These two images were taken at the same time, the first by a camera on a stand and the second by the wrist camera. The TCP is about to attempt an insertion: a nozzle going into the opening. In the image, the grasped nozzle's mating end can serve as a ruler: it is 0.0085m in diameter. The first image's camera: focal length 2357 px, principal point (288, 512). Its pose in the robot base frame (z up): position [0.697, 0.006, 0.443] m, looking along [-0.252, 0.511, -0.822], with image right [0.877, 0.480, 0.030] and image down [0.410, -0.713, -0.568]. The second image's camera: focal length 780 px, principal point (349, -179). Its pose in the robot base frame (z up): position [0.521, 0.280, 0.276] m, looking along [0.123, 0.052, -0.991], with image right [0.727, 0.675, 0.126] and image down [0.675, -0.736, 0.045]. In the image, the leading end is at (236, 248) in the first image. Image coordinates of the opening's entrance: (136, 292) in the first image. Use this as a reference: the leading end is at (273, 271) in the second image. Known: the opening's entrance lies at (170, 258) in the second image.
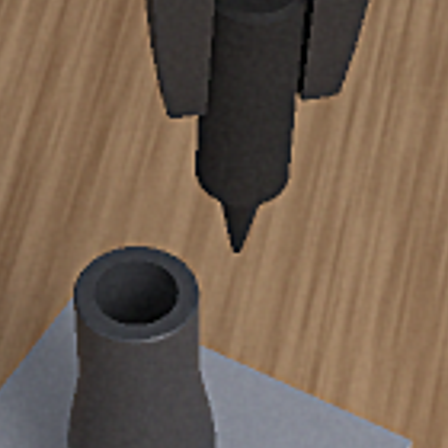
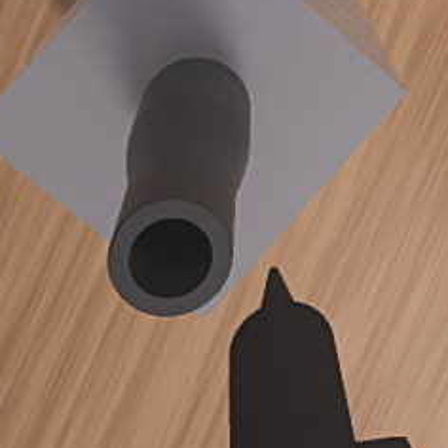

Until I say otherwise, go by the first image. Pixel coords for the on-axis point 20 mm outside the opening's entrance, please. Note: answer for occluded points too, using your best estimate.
(133, 209)

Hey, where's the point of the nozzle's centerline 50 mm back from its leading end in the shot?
(253, 17)

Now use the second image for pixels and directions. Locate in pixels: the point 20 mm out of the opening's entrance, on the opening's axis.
(156, 344)

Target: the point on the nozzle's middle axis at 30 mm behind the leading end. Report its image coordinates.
(290, 423)

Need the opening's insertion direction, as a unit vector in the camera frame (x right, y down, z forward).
[-0.13, -0.05, 0.99]

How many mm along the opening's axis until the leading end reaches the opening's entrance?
6.2 mm

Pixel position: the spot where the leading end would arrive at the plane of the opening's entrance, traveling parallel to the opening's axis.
(272, 248)

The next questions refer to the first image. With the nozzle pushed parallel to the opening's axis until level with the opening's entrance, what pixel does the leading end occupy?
(236, 273)

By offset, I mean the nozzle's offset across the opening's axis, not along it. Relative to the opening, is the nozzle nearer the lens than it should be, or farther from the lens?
Farther

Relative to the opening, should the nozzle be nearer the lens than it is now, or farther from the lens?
Nearer

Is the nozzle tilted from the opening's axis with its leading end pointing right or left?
Left

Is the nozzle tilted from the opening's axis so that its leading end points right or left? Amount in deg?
Left, 2°

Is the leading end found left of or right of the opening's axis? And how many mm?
Right, 16.3 mm

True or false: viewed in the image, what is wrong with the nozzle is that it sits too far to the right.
True
